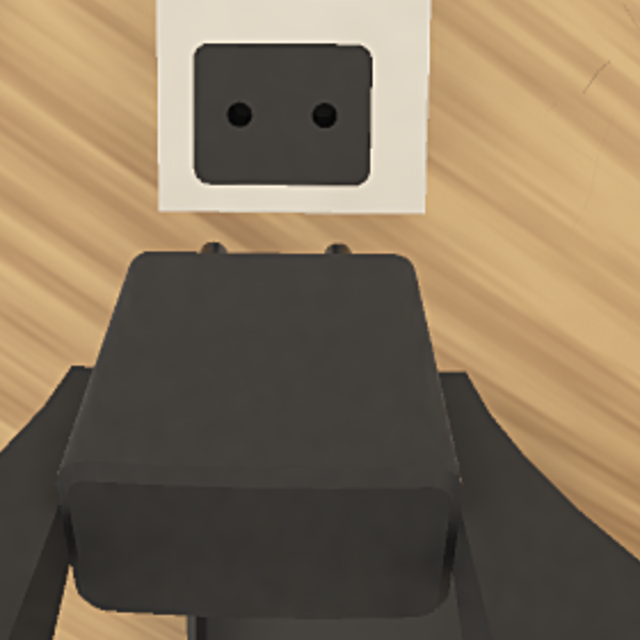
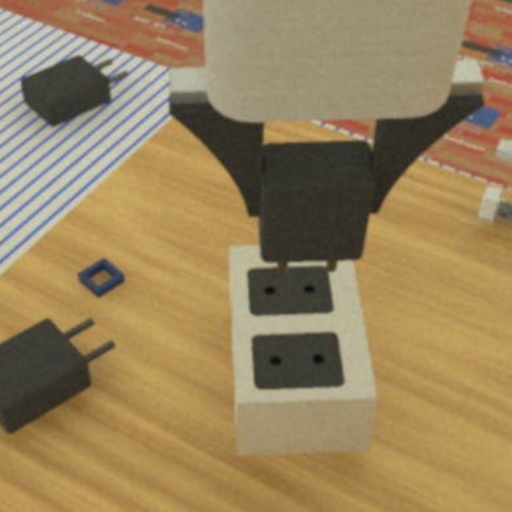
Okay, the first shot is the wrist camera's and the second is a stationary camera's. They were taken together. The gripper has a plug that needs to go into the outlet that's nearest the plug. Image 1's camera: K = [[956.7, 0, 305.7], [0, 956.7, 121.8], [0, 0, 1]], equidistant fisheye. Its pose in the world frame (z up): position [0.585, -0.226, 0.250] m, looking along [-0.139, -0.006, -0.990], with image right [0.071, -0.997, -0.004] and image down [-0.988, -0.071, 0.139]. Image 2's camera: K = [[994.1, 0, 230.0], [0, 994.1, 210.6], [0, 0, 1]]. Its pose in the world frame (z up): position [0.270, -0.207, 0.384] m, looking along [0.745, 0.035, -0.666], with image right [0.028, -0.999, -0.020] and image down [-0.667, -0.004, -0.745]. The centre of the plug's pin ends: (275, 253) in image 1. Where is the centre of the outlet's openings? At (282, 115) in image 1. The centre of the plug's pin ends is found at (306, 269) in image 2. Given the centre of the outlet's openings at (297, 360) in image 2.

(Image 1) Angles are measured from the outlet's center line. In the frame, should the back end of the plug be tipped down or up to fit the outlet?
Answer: up
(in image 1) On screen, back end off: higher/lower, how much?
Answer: Lower, 11.0°
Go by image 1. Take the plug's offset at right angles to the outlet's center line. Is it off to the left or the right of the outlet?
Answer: right
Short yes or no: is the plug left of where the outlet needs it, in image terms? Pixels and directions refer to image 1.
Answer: No
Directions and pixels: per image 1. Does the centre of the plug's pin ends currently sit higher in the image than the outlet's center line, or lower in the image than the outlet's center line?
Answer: lower
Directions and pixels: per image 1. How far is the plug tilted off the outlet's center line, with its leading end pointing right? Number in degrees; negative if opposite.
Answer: -0.4
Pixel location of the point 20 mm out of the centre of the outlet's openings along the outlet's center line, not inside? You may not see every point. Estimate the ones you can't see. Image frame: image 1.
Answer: (279, 128)
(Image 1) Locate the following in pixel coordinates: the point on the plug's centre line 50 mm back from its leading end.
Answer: (264, 461)
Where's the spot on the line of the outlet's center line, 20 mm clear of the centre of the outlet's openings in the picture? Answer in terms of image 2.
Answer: (298, 330)
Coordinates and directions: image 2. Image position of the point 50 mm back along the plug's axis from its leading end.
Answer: (314, 189)
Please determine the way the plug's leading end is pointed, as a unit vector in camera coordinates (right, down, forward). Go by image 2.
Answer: [0.00, 0.60, 0.80]
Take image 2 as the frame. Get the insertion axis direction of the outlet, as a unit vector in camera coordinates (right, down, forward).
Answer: [0.02, 0.75, 0.67]
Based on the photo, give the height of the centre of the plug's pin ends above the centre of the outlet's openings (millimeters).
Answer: 69 mm
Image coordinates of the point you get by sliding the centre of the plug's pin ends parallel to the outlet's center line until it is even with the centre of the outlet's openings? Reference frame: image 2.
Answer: (301, 381)
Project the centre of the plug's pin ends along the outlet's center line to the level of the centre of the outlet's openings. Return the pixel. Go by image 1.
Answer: (286, 169)
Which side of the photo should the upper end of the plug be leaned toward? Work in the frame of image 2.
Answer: The left.
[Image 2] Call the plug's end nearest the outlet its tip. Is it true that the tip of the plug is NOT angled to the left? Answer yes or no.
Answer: no
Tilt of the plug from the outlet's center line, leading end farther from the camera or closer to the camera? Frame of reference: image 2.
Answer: farther
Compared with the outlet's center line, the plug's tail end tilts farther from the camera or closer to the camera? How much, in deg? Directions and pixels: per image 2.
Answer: closer, 10.9 deg
